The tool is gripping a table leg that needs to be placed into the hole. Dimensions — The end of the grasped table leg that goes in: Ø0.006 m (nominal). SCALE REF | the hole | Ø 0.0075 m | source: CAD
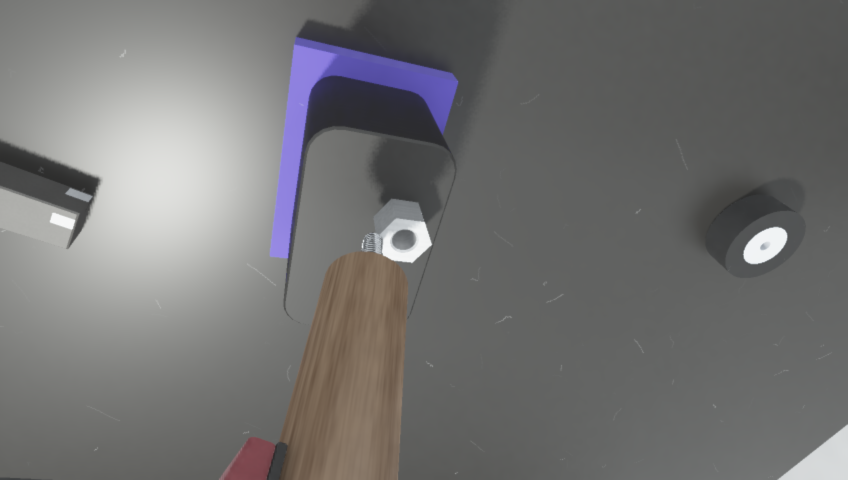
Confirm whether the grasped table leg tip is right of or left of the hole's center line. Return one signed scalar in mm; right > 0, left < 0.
-8.9
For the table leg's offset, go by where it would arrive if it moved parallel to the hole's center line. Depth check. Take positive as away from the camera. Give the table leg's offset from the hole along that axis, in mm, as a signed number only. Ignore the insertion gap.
-3.1
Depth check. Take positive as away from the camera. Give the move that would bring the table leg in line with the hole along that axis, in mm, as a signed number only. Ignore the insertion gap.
+3.1
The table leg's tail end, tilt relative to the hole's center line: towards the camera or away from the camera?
Towards
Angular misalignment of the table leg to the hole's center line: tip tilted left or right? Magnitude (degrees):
Right, 10 degrees
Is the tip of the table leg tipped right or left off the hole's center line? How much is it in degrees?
Right, 10 degrees
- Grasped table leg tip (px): [373, 240]
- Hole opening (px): [404, 241]
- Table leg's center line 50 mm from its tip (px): [351, 374]
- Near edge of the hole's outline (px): [402, 230]
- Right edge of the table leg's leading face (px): [383, 239]
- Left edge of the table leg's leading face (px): [363, 241]
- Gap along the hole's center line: 1.3 mm
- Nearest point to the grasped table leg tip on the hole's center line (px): [405, 243]
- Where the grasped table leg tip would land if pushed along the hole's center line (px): [373, 238]
